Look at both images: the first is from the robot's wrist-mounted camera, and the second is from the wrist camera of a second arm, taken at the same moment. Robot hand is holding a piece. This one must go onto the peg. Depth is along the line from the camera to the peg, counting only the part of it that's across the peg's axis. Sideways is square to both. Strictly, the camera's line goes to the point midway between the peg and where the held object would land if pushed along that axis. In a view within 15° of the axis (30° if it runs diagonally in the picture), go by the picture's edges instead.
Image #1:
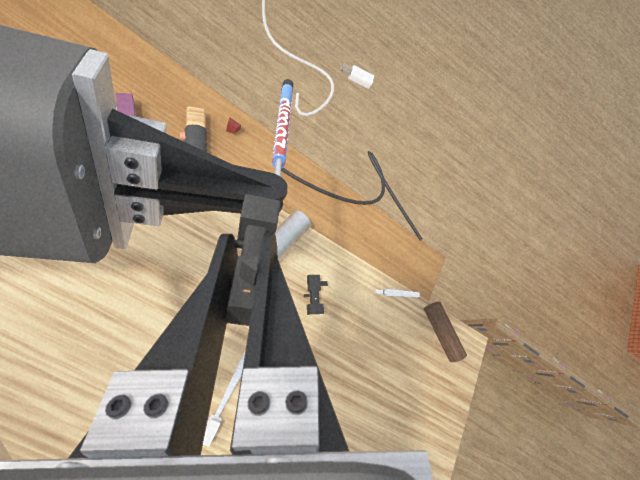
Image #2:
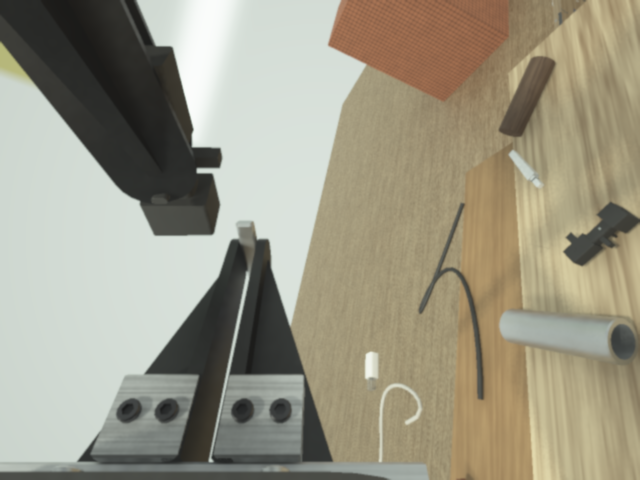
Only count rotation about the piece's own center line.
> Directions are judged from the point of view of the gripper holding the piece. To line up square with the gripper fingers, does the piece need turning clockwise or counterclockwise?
Counterclockwise

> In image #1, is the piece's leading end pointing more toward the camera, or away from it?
Away

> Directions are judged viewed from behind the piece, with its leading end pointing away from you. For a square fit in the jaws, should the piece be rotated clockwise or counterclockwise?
Counterclockwise

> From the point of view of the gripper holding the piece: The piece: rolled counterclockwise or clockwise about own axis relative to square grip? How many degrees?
Clockwise, 16°

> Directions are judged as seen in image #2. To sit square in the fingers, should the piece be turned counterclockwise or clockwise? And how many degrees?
Counterclockwise, 16°
